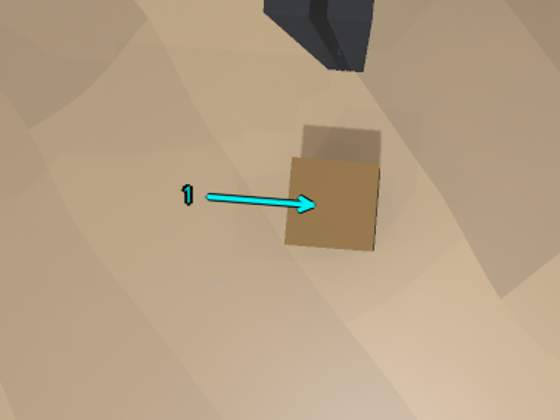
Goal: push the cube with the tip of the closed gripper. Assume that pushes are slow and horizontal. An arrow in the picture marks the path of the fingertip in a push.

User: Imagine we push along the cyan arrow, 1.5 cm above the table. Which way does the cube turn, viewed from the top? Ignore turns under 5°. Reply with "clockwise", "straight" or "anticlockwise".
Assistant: straight
